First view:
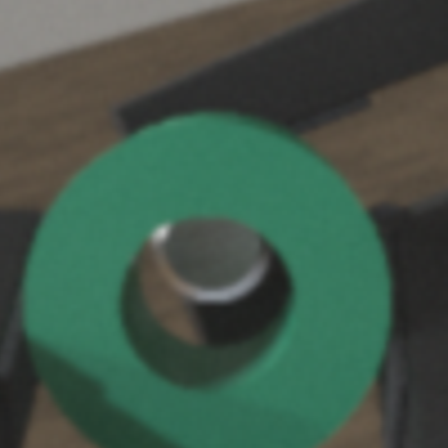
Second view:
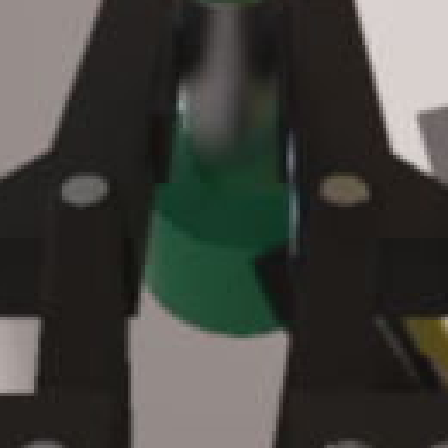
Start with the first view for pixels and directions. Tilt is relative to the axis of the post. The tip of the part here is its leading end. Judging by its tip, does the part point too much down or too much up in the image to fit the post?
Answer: down
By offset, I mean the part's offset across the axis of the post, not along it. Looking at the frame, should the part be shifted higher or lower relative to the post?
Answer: Higher
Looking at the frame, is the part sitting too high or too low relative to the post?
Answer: Too low
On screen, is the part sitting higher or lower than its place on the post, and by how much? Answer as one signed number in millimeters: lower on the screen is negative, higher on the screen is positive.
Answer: -2 mm
